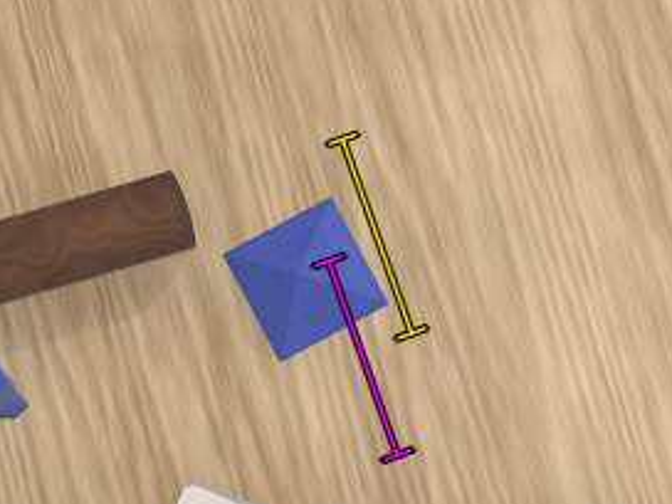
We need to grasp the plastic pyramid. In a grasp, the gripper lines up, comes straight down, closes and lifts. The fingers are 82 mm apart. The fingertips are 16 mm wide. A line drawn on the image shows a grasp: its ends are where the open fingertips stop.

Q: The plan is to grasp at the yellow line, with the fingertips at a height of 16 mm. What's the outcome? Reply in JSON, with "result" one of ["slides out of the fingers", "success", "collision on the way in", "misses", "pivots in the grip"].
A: {"result": "misses"}
